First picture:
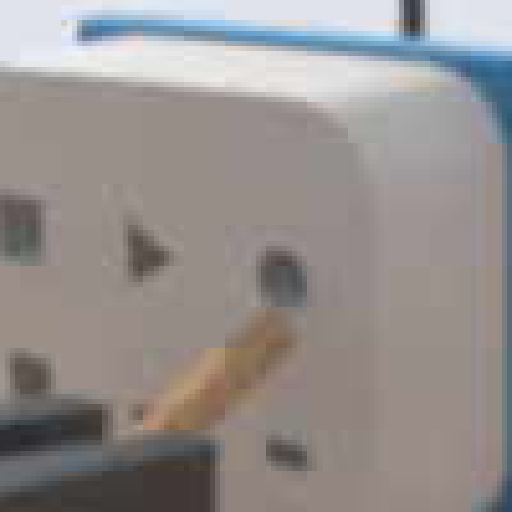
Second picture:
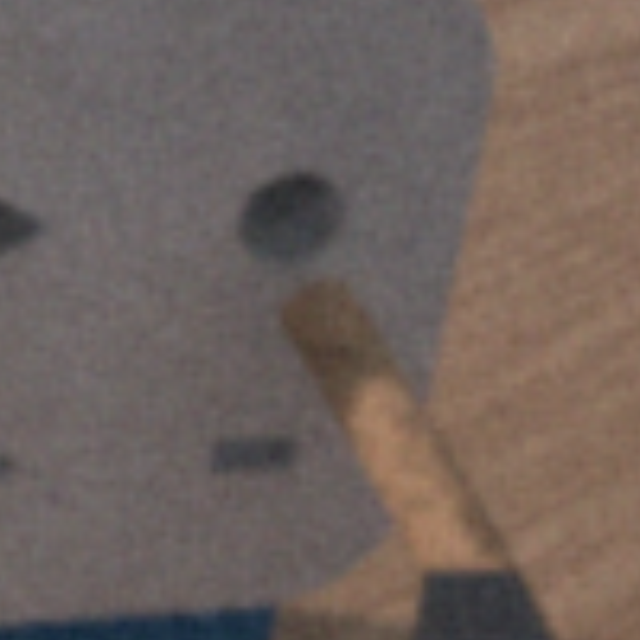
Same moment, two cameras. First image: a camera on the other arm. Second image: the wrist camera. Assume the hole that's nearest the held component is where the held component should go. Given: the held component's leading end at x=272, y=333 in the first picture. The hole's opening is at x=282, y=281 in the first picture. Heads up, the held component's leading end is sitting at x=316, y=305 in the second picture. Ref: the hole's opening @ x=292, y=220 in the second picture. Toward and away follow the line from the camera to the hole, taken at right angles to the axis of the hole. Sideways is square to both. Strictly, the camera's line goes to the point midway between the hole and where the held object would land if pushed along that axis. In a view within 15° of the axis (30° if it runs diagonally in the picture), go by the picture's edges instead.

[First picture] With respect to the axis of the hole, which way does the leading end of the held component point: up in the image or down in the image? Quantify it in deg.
up, 16°
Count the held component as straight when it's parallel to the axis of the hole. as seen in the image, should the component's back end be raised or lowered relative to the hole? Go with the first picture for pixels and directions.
it should be raised.
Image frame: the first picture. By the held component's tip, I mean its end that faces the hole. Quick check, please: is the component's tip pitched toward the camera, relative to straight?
No
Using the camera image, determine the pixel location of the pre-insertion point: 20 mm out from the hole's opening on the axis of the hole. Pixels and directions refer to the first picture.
x=130, y=332
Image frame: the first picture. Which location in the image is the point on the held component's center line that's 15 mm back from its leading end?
x=190, y=413
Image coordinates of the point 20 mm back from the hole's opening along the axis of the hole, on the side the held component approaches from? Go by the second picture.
x=401, y=427
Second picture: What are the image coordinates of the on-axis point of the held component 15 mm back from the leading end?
x=431, y=501
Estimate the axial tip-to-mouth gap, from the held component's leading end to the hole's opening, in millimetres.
2.9 mm
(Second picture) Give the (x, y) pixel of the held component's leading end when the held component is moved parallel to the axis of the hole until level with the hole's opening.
x=301, y=278
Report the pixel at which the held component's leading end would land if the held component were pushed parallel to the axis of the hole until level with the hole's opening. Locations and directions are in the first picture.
x=293, y=325
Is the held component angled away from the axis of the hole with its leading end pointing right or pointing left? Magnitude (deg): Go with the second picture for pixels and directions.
left, 3°
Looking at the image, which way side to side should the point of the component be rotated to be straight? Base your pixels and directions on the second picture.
Right
